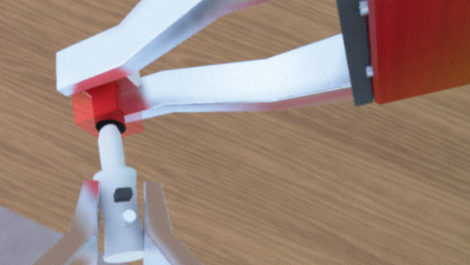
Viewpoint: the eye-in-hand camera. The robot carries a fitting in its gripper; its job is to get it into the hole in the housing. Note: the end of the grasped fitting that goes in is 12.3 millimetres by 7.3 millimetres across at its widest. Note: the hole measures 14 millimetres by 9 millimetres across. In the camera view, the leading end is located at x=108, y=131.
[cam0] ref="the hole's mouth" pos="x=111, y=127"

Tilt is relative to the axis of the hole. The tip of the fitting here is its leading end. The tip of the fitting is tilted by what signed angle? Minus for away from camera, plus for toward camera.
-2°
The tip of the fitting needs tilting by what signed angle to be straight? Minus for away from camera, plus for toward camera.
+2°
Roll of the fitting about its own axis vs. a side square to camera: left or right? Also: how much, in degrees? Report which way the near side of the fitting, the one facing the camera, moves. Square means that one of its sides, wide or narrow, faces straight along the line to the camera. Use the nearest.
Right, 12°
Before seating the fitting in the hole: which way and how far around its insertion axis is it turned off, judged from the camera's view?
clockwise 37°
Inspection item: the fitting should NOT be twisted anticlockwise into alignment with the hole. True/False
False
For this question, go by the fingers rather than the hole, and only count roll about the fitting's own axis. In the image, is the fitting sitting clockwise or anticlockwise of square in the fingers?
clockwise
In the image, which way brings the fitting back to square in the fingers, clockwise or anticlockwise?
anticlockwise
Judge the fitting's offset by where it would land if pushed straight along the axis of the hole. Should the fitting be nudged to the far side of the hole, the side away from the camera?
Yes
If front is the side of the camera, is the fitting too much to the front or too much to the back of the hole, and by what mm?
Too much to the front, 1.4 mm.
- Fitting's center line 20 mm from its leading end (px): x=116, y=188
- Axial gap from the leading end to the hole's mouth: 1.9 mm
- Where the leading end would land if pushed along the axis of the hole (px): x=107, y=126
